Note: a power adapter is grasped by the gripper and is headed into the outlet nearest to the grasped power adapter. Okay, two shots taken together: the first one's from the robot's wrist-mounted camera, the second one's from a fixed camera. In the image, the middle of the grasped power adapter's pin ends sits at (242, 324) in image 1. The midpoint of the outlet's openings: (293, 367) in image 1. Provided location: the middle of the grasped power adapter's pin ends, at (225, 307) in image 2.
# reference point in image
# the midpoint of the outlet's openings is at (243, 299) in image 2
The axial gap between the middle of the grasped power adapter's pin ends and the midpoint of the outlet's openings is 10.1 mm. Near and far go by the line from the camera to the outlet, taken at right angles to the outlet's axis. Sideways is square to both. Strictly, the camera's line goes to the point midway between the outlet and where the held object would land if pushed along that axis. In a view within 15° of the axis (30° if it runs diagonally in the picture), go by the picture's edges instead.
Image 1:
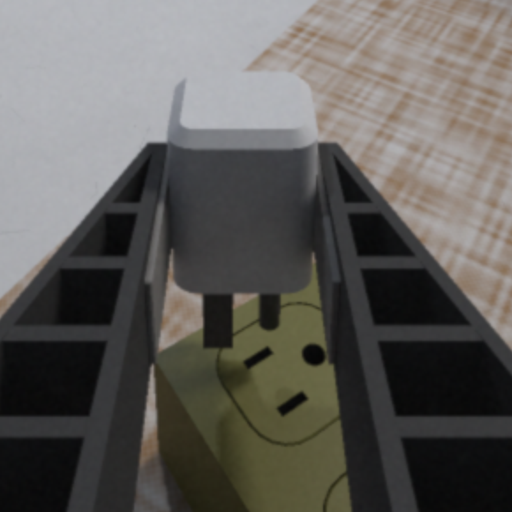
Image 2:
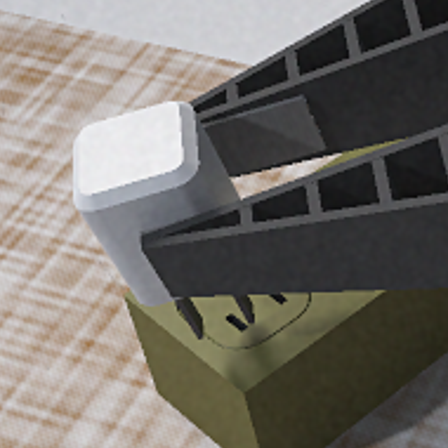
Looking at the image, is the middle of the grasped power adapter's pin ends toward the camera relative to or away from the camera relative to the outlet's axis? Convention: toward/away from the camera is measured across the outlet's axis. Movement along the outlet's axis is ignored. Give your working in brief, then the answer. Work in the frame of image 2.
Image 2: tip at (225, 307), outlet at (243, 299)
Image 1: tip at (242, 324), outlet at (293, 367)
Let g be the gap along the axis, d the offset away from image 2's camera, and s the offset to the right in image 2
s ≈ -4.9 mm
In image 2 it looks -0.9 mm out along the axis: 0.7 g + 0.71 d + 0.01 s = -0.9
In image 1 it looks -12.1 mm across the axis (right is positive): 0.96 d + 0.27 s = -12.1
Solving: g = 10.2 mm, d = -11.2 mm
So: toward

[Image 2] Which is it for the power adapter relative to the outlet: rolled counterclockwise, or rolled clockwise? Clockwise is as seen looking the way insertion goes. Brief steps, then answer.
Across its tip, its midline runs from (197, 315) to (252, 299)
Matched to the outlet, that would run from (203, 326) to (246, 288)
So it's rolled about 34° clockwise
So: clockwise

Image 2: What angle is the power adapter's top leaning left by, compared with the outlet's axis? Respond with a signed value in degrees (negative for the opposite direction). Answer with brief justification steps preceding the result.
Tip at (225, 307)
50 mm back along its center line: (142, 167)
If it were straight, that would be at (182, 154)
The difference has a component of 42.4 px left
At about 4.71 px/mm, that's 42.4 / 4.71 = 9.0 mm
Its top leans asin(9.0 / 50) = 10° that way, so its tip points right
So: 10

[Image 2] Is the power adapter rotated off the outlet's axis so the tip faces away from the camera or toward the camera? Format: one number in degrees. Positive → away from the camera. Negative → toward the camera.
0

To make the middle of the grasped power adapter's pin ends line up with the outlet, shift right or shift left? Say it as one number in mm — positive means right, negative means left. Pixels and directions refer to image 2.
4.9

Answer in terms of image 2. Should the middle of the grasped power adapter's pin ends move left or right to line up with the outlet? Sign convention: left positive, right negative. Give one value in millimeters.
-4.9
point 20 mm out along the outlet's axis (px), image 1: (299, 311)
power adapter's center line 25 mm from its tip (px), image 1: (242, 231)
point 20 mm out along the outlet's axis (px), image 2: (229, 244)
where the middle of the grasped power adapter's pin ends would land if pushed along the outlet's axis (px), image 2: (232, 334)
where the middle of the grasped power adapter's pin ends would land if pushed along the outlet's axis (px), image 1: (241, 352)
